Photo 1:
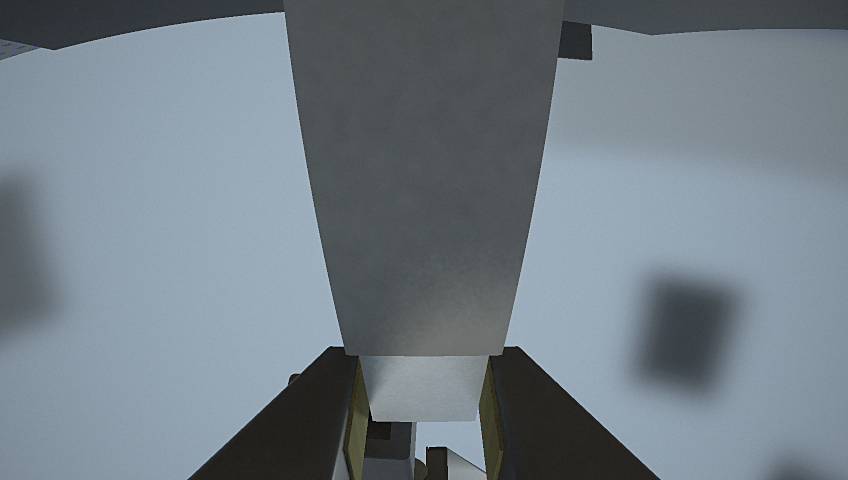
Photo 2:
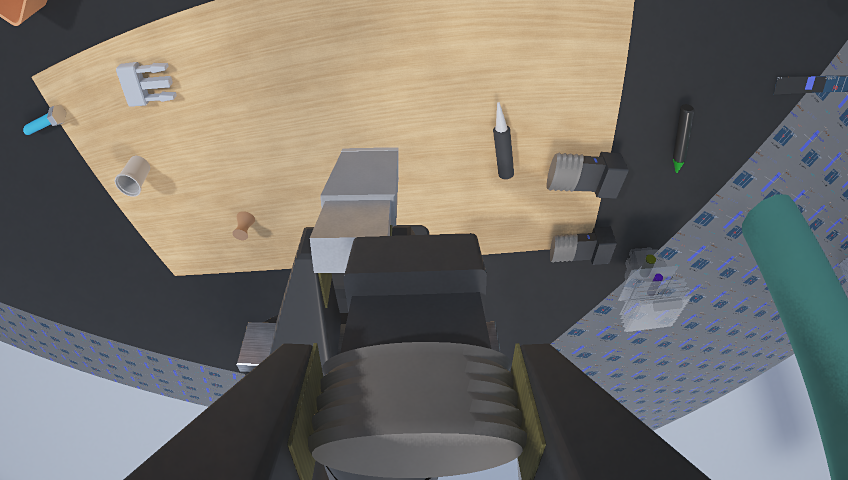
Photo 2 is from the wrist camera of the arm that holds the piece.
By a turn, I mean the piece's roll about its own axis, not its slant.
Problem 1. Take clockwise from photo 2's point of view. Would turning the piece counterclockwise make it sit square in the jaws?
no
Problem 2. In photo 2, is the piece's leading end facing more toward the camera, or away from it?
away
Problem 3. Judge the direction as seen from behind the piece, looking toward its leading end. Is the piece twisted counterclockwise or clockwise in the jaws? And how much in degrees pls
counterclockwise, 2°
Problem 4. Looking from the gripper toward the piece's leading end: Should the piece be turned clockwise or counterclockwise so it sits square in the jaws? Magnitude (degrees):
clockwise, 2°
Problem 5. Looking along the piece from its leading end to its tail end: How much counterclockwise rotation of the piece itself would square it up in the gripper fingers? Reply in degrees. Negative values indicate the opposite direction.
2
